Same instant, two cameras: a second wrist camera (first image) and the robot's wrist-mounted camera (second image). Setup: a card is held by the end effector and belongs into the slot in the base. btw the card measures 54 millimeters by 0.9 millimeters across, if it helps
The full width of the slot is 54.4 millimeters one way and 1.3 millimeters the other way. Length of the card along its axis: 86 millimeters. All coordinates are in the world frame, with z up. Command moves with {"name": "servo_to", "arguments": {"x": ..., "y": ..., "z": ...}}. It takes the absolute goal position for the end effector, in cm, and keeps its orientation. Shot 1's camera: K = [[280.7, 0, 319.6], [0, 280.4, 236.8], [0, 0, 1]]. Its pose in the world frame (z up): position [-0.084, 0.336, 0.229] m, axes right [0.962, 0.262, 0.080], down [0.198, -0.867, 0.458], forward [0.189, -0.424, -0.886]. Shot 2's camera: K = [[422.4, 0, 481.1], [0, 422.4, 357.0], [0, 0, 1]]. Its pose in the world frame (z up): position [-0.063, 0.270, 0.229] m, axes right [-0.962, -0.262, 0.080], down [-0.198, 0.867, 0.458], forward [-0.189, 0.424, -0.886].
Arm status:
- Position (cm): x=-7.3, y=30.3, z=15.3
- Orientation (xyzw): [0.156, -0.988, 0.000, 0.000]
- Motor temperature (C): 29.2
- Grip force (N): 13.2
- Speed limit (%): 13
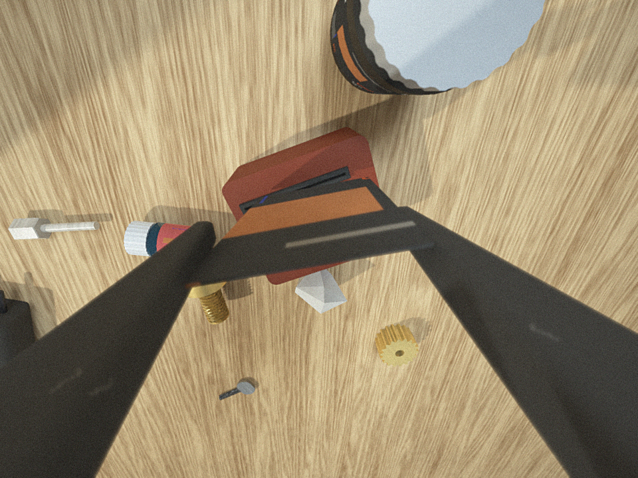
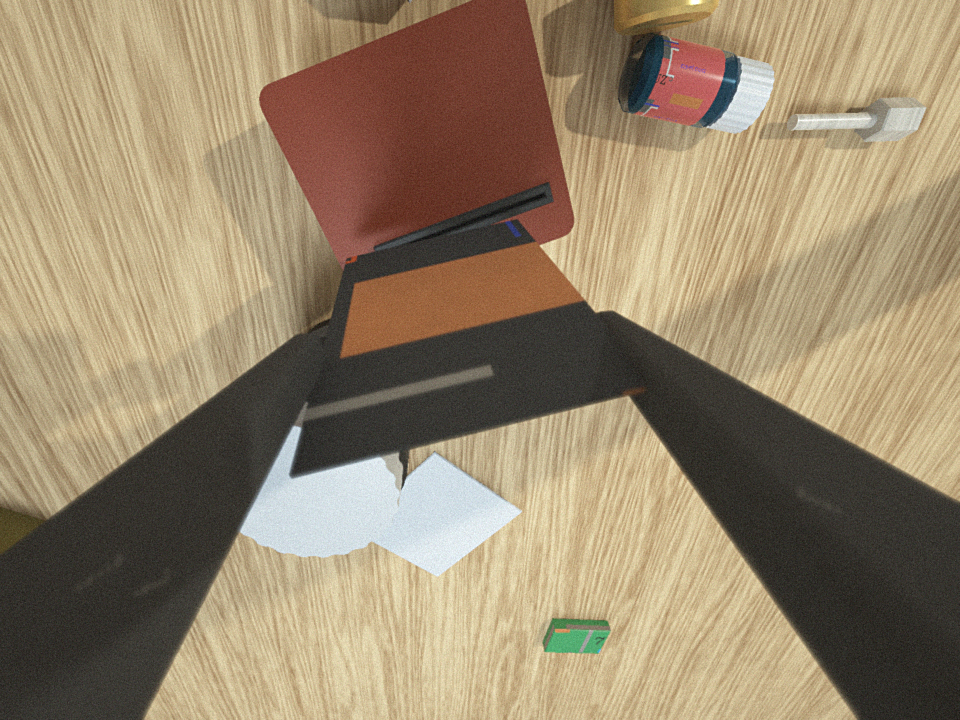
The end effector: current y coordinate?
30.3 cm
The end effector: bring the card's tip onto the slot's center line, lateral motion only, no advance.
{"name": "servo_to", "arguments": {"x": -8.1, "y": 29.7, "z": 15.3}}
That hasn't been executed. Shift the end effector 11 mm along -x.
{"name": "servo_to", "arguments": {"x": -8.4, "y": 30.3, "z": 15.3}}
